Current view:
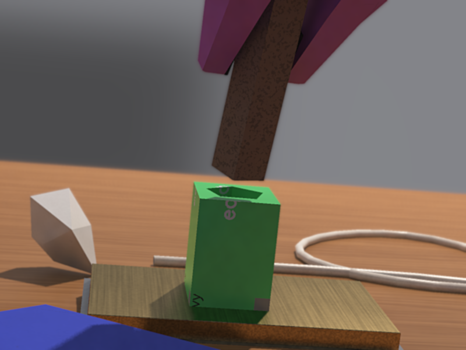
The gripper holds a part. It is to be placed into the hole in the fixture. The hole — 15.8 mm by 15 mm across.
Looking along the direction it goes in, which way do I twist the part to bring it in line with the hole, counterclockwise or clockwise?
Twist it 19° clockwise.
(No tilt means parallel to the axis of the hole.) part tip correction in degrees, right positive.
7
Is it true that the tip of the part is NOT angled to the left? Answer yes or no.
no
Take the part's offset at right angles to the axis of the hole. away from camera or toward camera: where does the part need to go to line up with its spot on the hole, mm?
away from camera, 7 mm
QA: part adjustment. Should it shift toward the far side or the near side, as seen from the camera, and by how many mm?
Far side, 7 mm
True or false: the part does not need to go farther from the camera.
False
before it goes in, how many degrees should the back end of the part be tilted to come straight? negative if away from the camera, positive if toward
-14°
